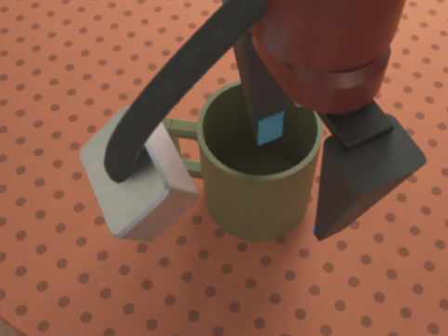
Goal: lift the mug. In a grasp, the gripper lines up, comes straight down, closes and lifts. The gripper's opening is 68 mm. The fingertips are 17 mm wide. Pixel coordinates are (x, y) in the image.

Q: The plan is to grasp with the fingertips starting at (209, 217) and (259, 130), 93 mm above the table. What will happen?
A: The fingers miss it, and close on air.
